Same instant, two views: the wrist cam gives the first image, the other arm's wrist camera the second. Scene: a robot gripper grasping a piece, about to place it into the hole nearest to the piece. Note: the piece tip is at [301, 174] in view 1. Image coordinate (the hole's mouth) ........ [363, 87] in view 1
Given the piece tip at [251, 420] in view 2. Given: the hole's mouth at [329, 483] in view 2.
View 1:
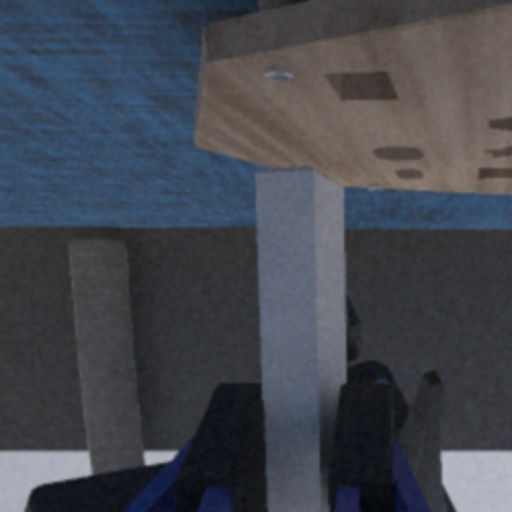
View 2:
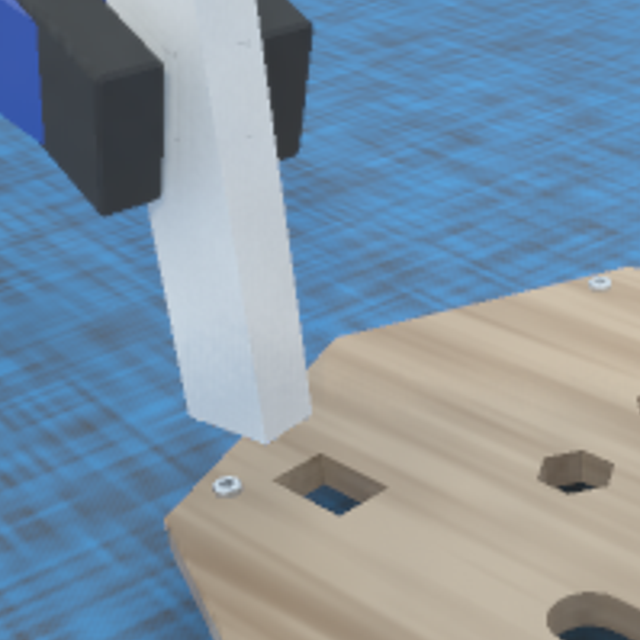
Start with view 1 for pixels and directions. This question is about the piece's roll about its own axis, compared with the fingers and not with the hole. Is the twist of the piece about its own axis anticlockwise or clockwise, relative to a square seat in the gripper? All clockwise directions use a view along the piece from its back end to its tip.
Anticlockwise
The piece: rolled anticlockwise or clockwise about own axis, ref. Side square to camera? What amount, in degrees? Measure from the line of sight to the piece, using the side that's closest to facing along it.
Anticlockwise, 20 deg
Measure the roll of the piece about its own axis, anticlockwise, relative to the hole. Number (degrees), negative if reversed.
7
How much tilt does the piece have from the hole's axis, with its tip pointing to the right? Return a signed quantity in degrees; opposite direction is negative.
0
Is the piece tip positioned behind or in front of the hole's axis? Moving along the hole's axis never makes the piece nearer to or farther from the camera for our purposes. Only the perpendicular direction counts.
In front
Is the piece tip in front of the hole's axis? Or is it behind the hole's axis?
In front
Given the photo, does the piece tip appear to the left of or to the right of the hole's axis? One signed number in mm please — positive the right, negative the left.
-9
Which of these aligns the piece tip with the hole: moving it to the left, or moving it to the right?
Right
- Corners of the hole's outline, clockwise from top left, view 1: [322, 73], [387, 71], [399, 99], [341, 100]
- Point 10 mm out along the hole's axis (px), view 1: [363, 159]
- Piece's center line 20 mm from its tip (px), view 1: [304, 313]
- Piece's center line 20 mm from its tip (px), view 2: [226, 273]
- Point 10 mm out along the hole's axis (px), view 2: [321, 419]
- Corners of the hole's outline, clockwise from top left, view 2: [271, 480], [320, 452], [389, 487], [339, 516]
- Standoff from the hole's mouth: 13 mm
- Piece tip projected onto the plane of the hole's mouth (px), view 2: [265, 503]
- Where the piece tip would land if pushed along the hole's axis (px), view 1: [299, 82]
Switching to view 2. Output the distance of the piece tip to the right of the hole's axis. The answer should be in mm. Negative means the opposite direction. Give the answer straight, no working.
-9
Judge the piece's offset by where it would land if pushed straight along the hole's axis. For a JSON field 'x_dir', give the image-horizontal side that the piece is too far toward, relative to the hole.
left
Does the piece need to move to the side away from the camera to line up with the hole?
Yes
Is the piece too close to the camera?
Yes.
